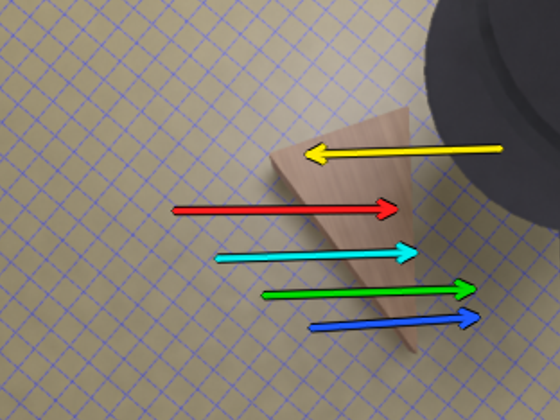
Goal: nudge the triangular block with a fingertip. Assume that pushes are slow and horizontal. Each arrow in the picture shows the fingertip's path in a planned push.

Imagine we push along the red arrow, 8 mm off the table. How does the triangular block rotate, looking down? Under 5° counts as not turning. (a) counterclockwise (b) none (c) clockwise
c
